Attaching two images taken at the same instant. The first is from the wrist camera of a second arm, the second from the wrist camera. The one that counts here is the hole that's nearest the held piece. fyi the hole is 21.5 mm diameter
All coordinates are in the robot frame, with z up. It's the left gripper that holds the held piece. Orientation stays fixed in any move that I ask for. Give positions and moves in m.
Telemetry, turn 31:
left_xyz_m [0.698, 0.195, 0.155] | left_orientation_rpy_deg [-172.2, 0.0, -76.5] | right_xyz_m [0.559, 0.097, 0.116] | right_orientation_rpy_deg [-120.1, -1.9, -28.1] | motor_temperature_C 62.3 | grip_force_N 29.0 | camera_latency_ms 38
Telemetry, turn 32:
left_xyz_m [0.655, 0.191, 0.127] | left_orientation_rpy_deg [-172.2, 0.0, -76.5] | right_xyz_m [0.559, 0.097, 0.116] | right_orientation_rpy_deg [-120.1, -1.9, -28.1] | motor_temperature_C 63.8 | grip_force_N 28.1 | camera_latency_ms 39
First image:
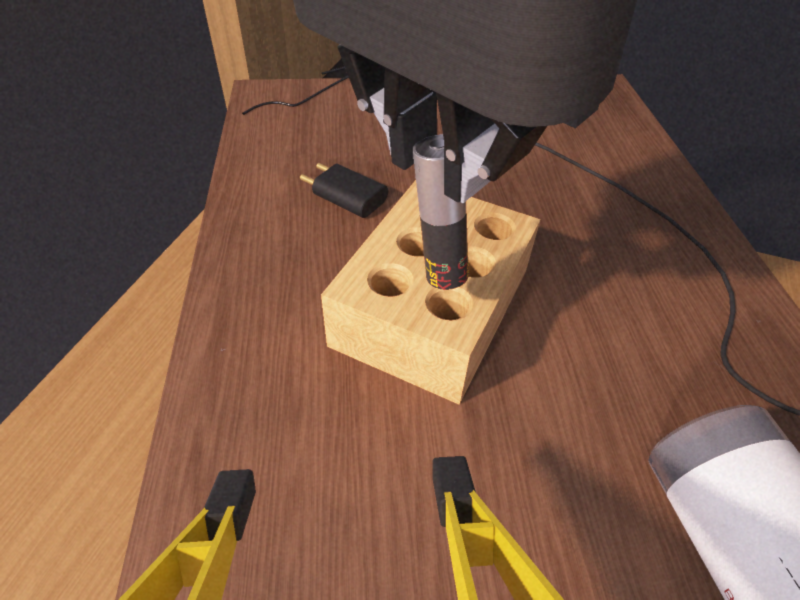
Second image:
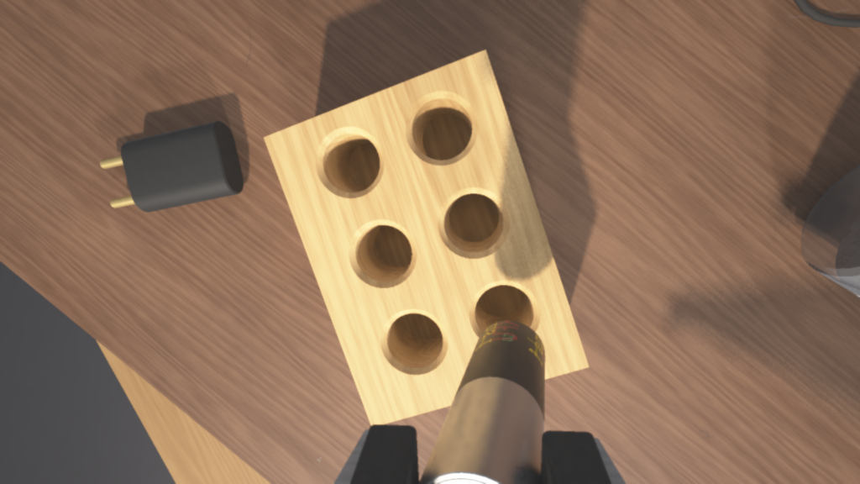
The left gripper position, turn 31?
[0.698, 0.195, 0.155]
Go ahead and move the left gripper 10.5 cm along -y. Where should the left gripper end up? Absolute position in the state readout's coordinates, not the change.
[0.655, 0.086, 0.127]
